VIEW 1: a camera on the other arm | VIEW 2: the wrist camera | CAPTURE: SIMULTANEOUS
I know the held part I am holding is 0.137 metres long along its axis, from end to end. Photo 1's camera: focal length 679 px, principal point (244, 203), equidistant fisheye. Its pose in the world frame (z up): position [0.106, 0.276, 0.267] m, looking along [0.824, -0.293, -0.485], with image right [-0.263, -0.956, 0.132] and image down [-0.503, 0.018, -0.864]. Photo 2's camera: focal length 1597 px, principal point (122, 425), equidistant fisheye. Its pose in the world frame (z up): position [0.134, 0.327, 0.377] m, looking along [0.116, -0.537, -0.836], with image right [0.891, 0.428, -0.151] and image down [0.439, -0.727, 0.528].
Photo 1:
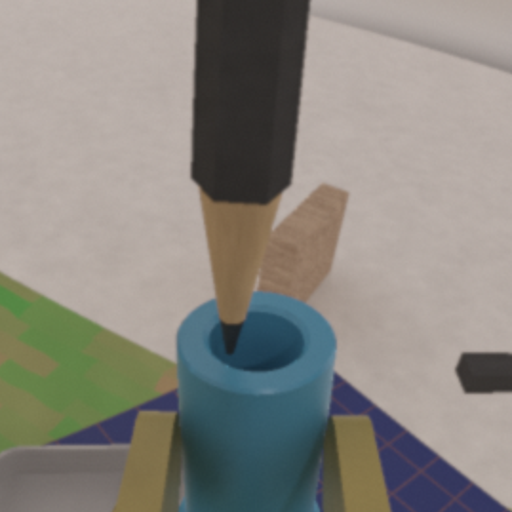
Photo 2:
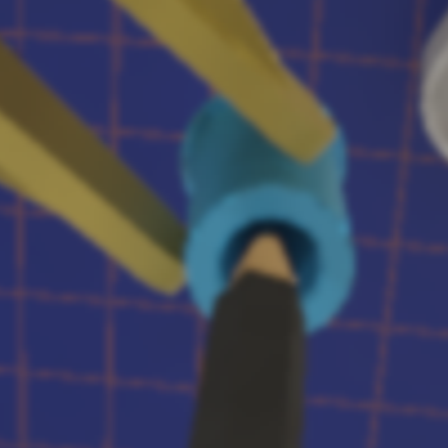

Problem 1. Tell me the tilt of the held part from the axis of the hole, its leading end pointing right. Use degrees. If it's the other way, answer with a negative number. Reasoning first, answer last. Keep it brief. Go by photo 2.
Leading end at (268, 230)
30 mm back along its center line: (256, 345)
If it were straight, that would be at (276, 345)
The difference has a component of 19.2 px left
At about 10.59 px/mm, that's 19.2 / 10.59 = 1.8 mm
Its back end leans asin(1.8 / 30) = 3° that way, so its leading end points right
Final answer: 3

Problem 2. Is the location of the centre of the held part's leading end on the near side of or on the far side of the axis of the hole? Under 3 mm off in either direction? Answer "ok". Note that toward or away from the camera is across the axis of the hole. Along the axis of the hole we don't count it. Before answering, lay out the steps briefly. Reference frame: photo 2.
Photo 2: leading end at (268, 230), hole at (270, 267)
Photo 1: leading end at (229, 352), hole at (256, 335)
Let g be the gap along the axis, d the offset away from photo 2's camera, and s the offset to the right in photo 2
s ≈ 0.1 mm
In photo 2 it looks -4.1 mm out along the axis: 0.38 g + 0.92 d = -4.1
In photo 1 it looks -2.0 mm out along the axis: 0.78 g + 0.48 d + 0.41 s = -2.0
Solving: g = 0.2 mm, d = -4.5 mm
Final answer: near side
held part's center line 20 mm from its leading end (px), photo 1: (239, 200)
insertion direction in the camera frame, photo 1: [-0.02, 0.88, 0.47]
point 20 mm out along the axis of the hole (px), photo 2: (275, 342)
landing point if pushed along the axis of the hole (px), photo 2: (268, 230)
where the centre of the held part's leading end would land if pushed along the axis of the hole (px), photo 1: (229, 353)

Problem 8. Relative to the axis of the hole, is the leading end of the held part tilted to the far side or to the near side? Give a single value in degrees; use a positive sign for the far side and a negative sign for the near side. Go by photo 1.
2

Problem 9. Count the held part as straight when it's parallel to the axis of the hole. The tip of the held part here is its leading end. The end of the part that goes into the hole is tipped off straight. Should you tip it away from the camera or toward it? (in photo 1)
toward

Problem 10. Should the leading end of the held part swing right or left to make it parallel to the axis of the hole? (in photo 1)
right

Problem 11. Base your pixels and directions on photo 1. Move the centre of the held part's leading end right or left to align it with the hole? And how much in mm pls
right, 3.1 mm
